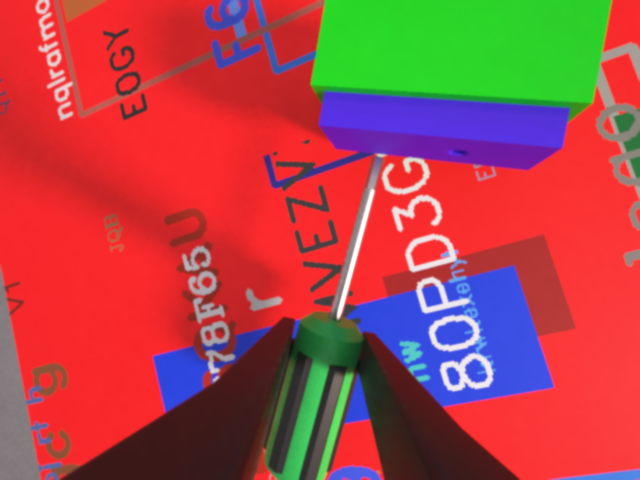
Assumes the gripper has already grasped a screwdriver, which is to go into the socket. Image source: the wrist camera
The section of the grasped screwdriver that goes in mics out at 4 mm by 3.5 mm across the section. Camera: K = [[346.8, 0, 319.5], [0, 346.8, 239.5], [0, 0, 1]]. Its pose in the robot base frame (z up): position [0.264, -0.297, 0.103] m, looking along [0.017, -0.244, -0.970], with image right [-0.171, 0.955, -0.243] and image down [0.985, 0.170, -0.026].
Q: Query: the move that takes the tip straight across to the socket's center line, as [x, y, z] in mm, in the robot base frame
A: [0.0, 21.0, 12.5]

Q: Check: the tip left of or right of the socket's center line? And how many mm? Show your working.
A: Tip at (378,157), socket at (458,153)
Gap along the axis ≈ 0.3 mm
Pushed straight in, it lands at (378,156)
Its miss has a component of 77.4 px left
Scale that way ≈ 3.73 px/mm
Offset = 77.4 / 3.73 = 20.8 mm
Answer: Left, 20.8 mm

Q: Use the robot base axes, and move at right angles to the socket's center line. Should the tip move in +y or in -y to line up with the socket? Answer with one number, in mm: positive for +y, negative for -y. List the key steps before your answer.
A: Move right ≈ 20.7 mm, along [0.00, 1.00, -0.02]
Move away from the camera ≈ -12.9 mm, along [0.00, -0.02, -1.00]
y: 20.7 × 1.0 + -12.9 × -0.02 = 21.0 mm
Answer: 21.0

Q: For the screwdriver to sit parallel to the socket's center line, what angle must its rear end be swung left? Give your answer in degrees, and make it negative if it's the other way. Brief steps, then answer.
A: Tip at (378,157)
50 mm back along its center line: (335,316)
If it were straight, that would be at (349,321)
The difference has a component of 15.3 px left
At about 3.29 px/mm, that's 15.3 / 3.29 = 4.7 mm
Its rear end leans asin(4.7 / 50) = 5° that way, so its tip points right
Answer: -5

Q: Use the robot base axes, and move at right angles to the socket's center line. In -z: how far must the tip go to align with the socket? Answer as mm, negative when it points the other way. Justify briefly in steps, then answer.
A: Move right ≈ 20.7 mm, along [0.00, 1.00, -0.02]
Move away from the camera ≈ -12.9 mm, along [0.00, -0.02, -1.00]
z: 20.7 × -0.02 + -12.9 × -1.0 = 12.5 mm
Answer: -12.5

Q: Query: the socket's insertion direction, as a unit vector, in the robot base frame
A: [-1.00, 0.00, 0.00]

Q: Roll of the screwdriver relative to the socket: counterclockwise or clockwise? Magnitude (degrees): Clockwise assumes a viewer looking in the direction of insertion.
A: Unclear from this view: somewhere between 21° clockwise and 14° counterclockwise. I'd look again from closer, or from another side.

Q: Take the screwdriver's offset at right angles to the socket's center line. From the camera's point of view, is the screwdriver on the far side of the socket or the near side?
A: The far side

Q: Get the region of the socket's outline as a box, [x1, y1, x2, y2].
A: [449, 150, 467, 155]

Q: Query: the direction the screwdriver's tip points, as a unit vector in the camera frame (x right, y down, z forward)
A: [0.26, -0.97, -0.04]

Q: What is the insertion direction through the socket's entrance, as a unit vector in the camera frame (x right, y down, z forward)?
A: [0.17, -0.99, -0.02]
